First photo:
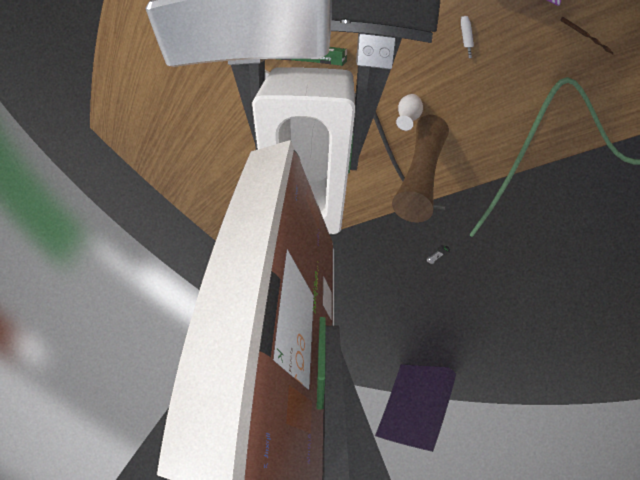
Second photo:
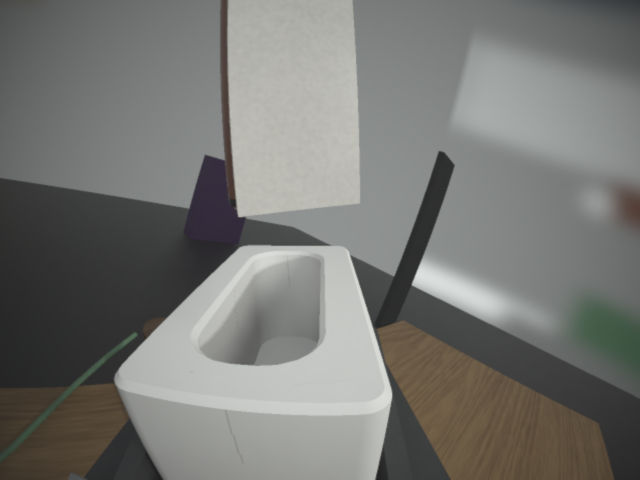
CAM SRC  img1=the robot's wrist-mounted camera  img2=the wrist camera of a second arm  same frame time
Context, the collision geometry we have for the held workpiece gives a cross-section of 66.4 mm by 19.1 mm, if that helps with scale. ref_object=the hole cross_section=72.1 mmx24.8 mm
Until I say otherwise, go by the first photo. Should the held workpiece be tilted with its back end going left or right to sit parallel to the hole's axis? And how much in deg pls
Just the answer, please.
left, 1.4 degrees
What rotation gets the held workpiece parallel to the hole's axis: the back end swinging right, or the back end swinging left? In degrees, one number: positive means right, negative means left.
-1.4
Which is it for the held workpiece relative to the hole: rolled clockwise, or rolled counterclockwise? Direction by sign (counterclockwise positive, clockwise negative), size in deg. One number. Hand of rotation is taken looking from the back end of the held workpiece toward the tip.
18.4
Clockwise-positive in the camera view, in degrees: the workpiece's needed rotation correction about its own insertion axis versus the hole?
18.4°
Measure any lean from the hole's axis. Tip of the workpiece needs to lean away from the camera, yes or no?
No
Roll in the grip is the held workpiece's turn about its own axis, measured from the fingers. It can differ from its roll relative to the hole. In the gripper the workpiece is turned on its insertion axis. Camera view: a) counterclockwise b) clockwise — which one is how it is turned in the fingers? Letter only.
a
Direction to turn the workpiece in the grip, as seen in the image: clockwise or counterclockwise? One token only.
clockwise
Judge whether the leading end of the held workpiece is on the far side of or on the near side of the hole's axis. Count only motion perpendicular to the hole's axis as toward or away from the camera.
near side
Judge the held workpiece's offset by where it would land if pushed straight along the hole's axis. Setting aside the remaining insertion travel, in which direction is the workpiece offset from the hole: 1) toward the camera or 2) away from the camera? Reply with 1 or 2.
1
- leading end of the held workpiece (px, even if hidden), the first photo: (297, 207)
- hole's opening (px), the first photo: (303, 177)
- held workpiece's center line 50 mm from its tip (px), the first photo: (286, 302)
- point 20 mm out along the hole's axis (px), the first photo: (299, 203)
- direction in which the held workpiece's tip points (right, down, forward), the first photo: [0.03, -0.73, 0.69]
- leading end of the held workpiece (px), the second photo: (266, 182)
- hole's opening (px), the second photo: (275, 284)
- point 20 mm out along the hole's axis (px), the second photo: (272, 212)
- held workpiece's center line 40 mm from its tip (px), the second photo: (260, 22)
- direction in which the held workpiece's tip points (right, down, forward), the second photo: [0.04, 0.94, 0.33]
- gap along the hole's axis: 28.2 mm
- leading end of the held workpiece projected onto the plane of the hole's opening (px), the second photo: (271, 293)
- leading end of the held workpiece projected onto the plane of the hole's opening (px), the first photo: (304, 168)
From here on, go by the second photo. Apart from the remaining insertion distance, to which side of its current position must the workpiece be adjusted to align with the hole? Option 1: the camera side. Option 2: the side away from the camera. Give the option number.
2
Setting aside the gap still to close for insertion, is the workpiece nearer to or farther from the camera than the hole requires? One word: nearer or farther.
nearer
